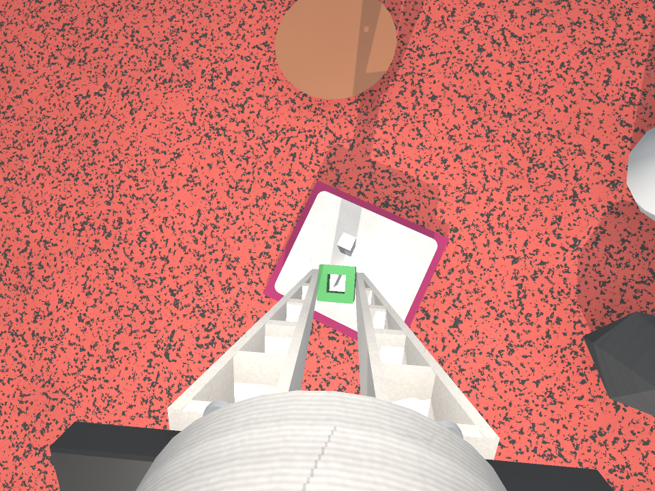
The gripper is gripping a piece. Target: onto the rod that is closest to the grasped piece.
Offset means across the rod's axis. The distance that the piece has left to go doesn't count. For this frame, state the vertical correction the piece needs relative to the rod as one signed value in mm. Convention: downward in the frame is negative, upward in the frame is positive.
+2.4 mm
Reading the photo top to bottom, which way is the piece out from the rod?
Toward the bottom
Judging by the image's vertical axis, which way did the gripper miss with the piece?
Down
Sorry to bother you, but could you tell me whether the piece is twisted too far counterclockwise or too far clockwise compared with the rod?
Counterclockwise
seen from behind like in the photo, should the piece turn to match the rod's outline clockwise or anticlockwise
clockwise
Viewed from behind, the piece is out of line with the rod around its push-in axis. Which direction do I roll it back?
Clockwise
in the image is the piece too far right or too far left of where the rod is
too far right
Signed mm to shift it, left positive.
4.2 mm
